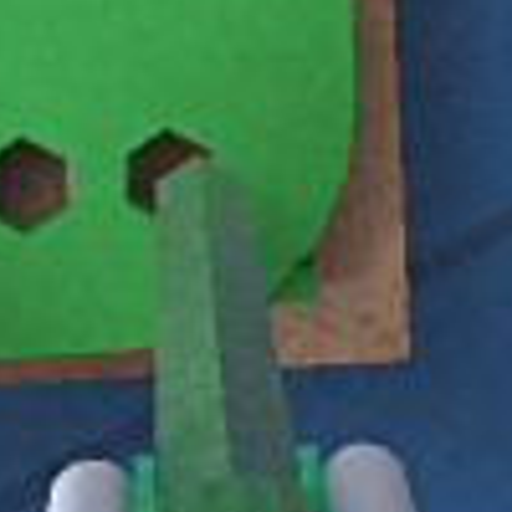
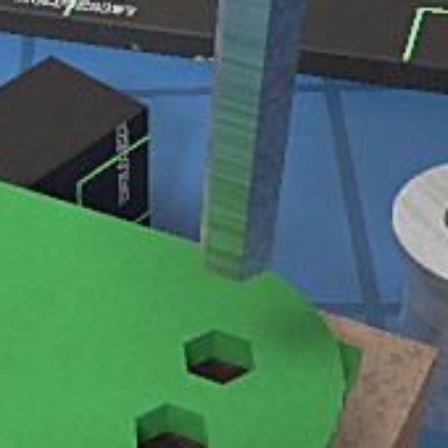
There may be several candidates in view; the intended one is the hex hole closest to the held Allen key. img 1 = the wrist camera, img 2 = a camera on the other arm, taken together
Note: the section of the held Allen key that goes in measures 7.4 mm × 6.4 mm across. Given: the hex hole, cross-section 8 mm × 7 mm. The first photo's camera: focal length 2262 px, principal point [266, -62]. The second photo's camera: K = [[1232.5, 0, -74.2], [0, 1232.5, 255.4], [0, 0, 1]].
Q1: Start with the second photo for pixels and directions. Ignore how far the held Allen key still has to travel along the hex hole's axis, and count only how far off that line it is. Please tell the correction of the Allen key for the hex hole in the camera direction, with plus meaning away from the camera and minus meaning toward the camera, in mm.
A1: -2 mm
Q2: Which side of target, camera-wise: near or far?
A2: Far.
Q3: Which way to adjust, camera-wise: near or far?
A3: Near.
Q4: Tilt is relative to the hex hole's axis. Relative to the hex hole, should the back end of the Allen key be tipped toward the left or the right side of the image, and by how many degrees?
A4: Toward the left side, 2 degrees
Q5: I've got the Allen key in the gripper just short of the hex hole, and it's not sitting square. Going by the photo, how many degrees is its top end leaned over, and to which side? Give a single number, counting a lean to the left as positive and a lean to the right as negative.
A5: -2°
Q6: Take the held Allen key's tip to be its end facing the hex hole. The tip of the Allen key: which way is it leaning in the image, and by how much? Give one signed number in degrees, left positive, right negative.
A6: 2°
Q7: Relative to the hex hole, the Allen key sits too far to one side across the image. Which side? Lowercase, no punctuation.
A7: right
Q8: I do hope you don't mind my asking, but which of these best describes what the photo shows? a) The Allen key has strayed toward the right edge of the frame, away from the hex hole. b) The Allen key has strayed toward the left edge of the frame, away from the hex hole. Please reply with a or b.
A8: a
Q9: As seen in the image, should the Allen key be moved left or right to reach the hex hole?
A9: Left
